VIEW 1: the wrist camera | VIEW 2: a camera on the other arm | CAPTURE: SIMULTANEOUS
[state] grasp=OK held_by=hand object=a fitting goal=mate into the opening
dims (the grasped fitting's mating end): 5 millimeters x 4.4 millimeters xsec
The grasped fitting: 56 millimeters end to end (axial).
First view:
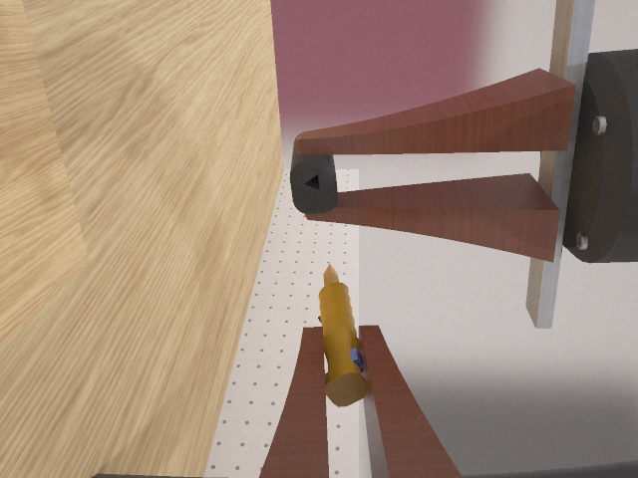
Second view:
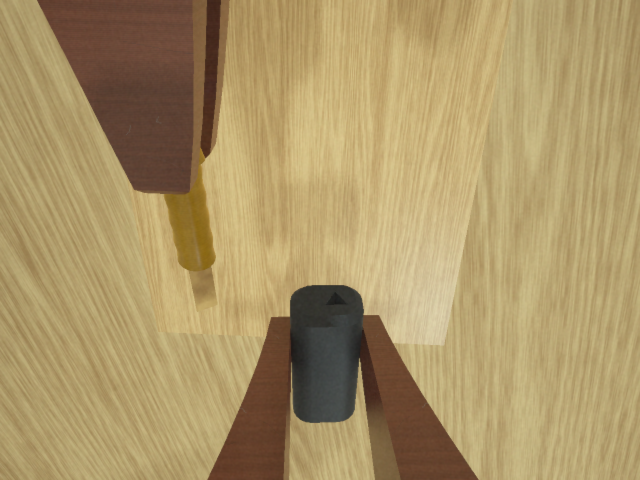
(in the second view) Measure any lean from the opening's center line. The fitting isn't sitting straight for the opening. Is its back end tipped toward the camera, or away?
Toward
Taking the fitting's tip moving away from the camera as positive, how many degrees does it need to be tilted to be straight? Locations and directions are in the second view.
-2°
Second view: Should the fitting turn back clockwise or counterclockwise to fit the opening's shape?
clockwise
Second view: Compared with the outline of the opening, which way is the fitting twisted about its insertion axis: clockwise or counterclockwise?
It's twisted counterclockwise.
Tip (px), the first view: [330, 270]
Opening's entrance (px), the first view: [313, 183]
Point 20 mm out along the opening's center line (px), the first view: [314, 207]
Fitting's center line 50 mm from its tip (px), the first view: [344, 371]
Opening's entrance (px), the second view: [336, 299]
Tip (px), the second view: [205, 304]
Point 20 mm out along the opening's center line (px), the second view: [339, 233]
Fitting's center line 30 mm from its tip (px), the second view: [185, 199]
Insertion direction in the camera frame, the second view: [-0.02, 0.82, 0.58]
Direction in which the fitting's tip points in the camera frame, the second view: [-0.03, 0.80, 0.60]
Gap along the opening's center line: 1.1 mm
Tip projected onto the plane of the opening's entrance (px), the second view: [206, 308]
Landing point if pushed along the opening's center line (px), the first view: [330, 268]
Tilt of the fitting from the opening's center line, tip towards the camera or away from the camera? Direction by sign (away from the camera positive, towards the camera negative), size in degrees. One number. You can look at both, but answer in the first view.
0
